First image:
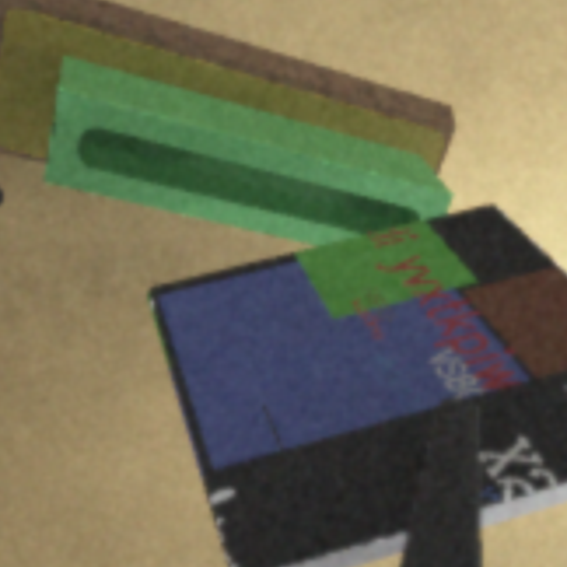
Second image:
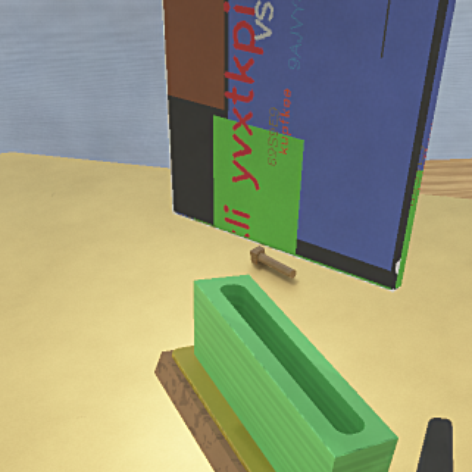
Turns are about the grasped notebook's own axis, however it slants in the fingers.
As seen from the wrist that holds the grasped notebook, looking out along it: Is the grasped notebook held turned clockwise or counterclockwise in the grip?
Counterclockwise
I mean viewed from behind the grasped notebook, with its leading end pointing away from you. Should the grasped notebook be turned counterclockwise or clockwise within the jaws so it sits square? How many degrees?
7.3 deg clockwise
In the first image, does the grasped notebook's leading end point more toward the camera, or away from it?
Away
